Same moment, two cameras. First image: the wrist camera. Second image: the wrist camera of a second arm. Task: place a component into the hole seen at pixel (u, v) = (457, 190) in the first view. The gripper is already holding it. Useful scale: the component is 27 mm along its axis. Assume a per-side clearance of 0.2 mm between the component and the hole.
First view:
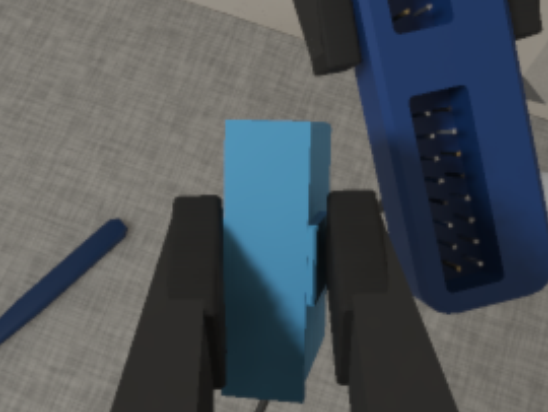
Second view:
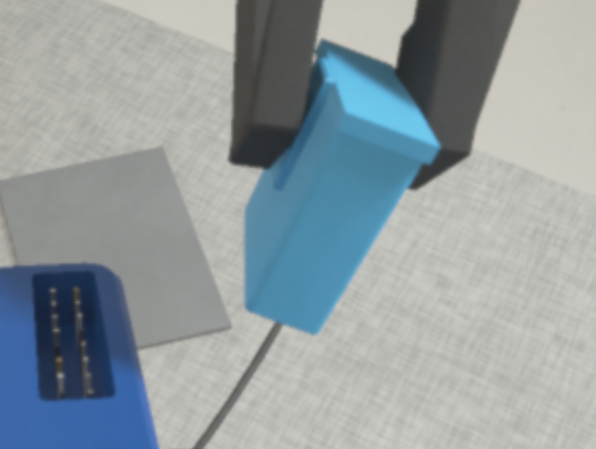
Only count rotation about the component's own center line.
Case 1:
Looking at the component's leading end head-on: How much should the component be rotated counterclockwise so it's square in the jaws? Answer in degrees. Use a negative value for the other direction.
-3
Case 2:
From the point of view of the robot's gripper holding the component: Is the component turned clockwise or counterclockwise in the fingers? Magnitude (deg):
3° clockwise
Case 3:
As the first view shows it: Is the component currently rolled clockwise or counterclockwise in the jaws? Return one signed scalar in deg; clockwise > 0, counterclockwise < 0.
3
